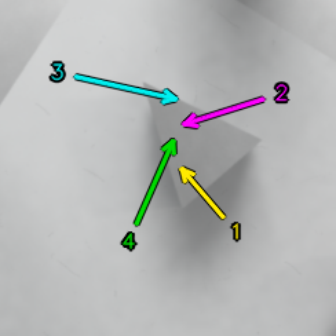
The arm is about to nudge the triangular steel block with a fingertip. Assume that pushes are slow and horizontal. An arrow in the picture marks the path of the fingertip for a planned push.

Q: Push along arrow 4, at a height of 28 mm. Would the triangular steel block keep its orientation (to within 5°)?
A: No.
